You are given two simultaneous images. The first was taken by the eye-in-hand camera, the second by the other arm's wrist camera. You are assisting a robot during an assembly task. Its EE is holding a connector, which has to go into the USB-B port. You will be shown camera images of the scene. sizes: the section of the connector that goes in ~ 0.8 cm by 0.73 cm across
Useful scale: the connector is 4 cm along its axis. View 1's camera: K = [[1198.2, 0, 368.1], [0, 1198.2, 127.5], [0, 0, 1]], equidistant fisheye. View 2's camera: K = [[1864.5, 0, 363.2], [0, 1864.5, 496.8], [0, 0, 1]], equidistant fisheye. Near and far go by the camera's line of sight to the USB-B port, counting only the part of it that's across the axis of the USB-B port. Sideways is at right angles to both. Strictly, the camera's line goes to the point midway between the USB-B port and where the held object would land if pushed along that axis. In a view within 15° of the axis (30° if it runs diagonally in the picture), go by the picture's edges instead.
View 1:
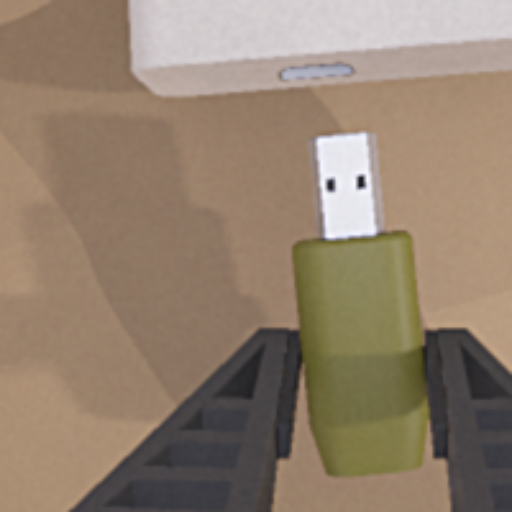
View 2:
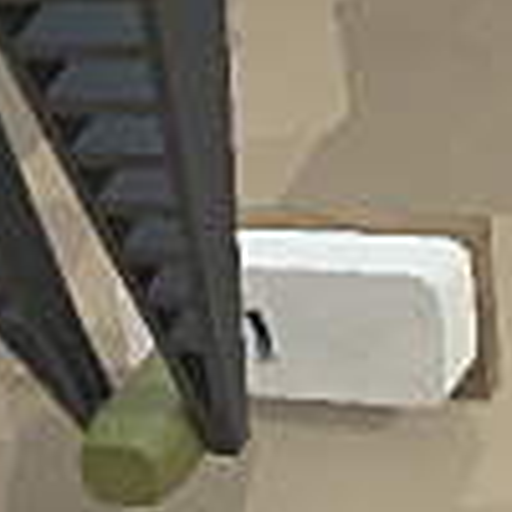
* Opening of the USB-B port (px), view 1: x=315, y=71
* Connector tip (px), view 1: x=341, y=135
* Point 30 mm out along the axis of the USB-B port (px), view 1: x=335, y=315
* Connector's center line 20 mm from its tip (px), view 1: x=357, y=303
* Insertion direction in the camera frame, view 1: [-0.08, -0.99, 0.13]
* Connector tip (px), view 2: x=231, y=333
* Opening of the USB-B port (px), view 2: x=242, y=334
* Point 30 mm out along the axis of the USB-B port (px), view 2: x=158, y=420
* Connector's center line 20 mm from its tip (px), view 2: x=178, y=400
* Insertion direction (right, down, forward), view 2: [0.35, -0.48, 0.81]
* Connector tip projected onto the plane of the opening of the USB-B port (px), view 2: x=254, y=310
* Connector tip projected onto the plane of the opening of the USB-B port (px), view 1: x=335, y=63

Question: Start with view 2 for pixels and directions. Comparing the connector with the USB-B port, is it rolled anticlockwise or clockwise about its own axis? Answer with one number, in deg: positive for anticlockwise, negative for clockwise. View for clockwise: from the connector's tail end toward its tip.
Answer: 0

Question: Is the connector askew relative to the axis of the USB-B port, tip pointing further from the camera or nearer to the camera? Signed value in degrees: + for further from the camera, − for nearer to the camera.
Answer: -3

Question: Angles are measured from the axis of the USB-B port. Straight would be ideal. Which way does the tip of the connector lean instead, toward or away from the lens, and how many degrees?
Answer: Toward the lens, 3°

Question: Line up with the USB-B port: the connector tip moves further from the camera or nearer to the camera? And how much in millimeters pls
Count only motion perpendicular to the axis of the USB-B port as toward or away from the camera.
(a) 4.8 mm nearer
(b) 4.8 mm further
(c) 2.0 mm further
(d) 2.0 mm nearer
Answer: b

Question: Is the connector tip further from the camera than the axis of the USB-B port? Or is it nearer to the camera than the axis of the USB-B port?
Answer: Nearer

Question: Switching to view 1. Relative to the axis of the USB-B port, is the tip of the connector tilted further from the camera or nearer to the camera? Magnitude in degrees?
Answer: 5° nearer
